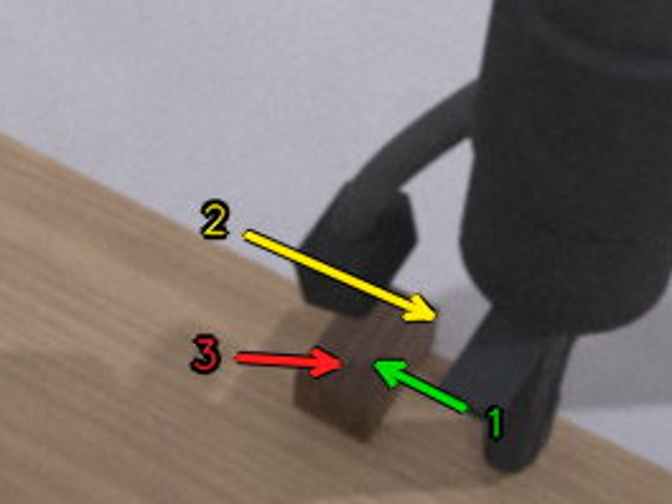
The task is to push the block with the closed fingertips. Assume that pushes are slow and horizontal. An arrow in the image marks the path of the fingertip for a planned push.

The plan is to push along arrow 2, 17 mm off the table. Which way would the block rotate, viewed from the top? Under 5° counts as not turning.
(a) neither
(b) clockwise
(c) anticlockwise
b
